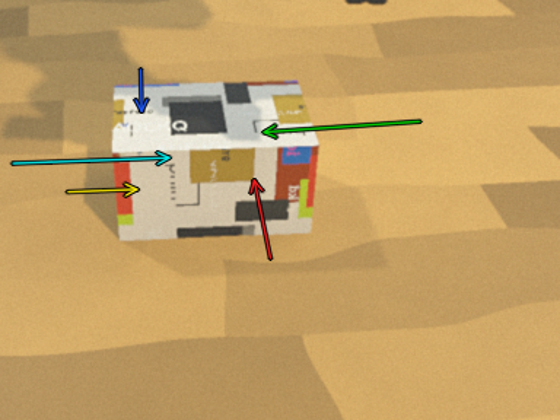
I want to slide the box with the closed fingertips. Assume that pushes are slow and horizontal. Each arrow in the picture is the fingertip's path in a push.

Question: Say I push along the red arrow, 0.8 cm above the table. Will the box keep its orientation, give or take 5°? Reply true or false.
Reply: false
